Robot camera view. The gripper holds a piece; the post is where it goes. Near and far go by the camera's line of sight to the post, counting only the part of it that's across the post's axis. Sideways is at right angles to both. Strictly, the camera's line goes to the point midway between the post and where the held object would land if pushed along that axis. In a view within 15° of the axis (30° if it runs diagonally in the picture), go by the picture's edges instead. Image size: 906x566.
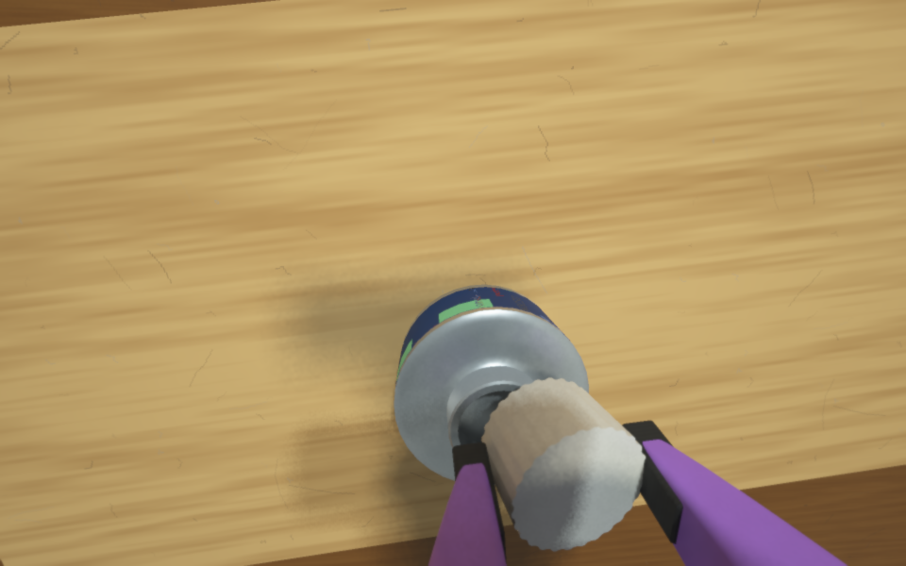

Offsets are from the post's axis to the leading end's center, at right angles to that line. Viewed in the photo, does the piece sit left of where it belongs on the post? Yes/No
No
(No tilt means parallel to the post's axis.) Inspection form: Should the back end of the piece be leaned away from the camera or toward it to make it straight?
The back end should be leaned 6° toward the camera.
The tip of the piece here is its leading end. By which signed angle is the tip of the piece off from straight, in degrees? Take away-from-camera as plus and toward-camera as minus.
-6°
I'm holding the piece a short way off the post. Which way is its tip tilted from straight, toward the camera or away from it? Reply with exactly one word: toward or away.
toward
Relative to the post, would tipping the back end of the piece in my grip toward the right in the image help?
No
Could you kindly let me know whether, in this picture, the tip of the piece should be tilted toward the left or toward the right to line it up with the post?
The tip should be tilted toward the right.
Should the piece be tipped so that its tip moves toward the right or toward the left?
Its tip should move toward the right.
